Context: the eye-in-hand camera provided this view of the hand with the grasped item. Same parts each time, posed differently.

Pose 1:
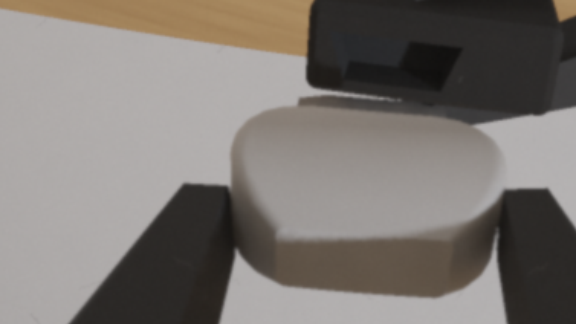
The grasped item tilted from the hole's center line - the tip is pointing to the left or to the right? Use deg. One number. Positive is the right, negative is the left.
-5
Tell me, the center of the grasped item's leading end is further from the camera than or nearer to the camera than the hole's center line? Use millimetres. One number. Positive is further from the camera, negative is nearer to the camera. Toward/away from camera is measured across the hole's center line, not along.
4.4
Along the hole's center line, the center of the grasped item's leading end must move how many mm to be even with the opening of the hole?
13.6 mm

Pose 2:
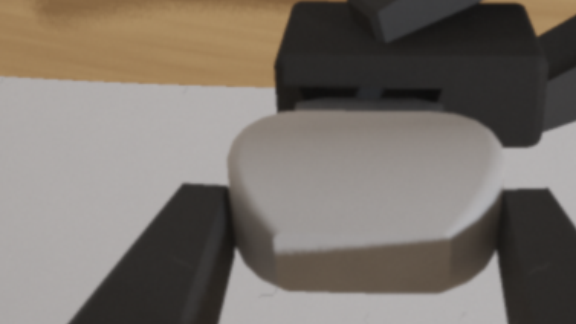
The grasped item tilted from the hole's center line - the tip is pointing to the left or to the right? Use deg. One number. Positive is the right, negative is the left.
0
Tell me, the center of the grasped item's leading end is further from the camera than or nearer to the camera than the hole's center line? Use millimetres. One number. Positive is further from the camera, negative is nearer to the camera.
0.0
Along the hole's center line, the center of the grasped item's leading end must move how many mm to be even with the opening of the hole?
0.1 mm

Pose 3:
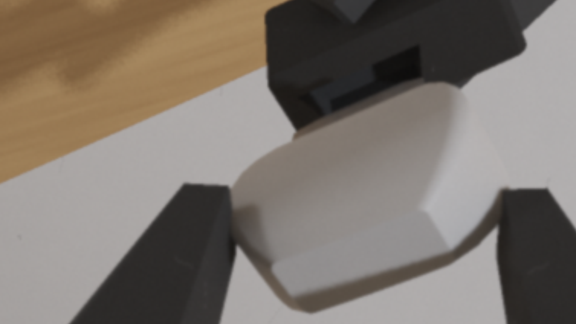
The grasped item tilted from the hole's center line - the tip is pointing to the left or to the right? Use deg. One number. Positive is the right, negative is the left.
8
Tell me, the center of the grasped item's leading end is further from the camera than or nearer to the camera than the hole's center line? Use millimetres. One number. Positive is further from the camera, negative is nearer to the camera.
-3.0
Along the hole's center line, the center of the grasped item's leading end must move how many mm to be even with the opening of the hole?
11.3 mm

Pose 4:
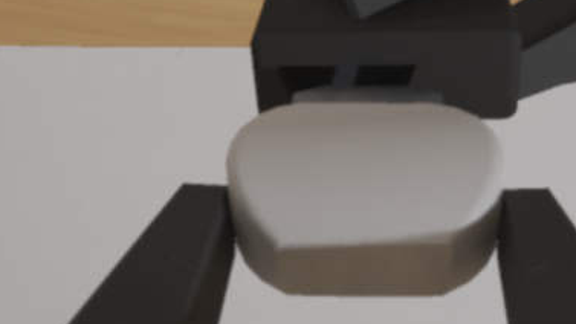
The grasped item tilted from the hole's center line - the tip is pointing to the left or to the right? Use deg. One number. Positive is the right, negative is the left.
-1
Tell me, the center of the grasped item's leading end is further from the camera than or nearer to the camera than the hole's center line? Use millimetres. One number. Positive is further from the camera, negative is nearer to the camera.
-0.5
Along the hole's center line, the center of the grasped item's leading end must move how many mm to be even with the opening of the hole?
4.1 mm

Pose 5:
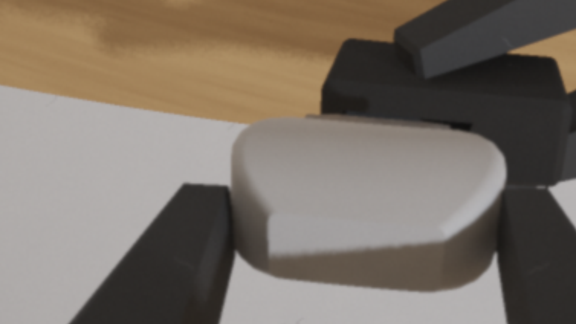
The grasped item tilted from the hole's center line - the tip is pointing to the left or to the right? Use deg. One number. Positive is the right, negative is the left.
-1
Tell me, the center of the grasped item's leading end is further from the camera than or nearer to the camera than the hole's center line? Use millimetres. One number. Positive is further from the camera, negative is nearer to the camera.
-5.1
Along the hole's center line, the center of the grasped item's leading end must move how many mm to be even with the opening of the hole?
10.2 mm

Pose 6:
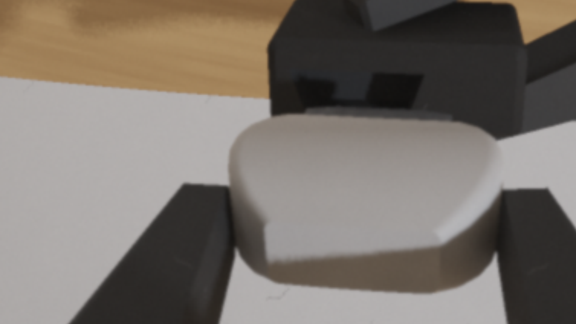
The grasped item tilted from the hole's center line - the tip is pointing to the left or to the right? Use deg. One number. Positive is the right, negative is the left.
1
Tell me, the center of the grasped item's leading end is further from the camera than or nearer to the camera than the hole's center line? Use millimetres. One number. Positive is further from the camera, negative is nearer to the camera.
0.6
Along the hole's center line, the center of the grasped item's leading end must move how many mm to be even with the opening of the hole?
7.8 mm

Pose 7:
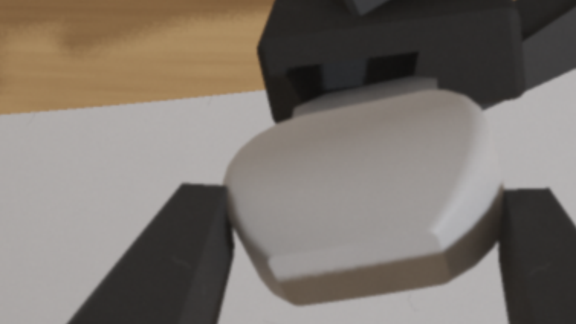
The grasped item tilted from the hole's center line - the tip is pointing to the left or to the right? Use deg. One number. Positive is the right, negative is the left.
1
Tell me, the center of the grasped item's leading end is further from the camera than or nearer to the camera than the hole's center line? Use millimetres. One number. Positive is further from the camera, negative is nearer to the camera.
-1.0
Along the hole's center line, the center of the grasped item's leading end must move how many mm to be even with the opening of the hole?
7.2 mm

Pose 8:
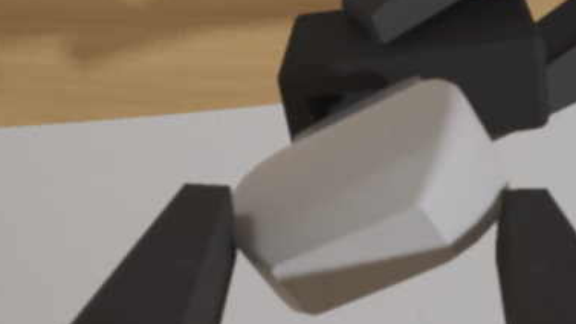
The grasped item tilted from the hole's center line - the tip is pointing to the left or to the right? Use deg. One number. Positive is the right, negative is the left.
0
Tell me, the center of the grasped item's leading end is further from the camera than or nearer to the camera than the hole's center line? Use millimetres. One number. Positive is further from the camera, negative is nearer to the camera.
-1.6
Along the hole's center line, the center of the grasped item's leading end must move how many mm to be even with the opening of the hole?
2.6 mm
